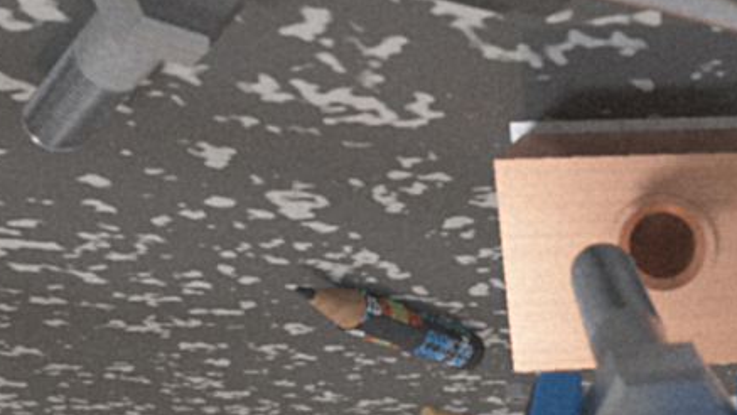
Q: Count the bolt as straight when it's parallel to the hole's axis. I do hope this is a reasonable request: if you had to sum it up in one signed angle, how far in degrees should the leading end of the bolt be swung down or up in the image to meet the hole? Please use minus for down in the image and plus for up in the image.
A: -5°
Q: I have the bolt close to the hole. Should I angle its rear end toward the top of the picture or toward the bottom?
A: Top
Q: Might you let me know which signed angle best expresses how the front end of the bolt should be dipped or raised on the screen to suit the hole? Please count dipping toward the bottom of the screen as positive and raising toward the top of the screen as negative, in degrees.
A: +5°
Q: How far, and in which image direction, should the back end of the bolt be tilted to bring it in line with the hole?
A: 10° to the left
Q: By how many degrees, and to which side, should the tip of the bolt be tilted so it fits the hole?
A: 10° to the right
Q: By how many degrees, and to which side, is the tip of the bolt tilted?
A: 10° to the left
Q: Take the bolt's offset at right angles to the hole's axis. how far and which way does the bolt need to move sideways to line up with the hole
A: 10 mm right
